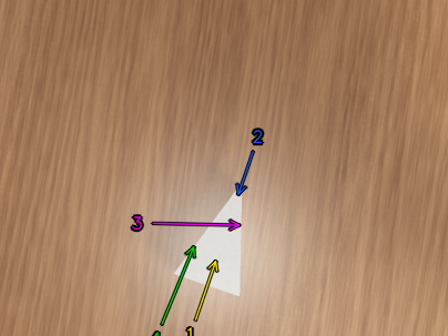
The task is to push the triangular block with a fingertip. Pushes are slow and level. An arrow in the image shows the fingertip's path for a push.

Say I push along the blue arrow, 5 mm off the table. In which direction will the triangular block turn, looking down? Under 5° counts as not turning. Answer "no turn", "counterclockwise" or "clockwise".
no turn
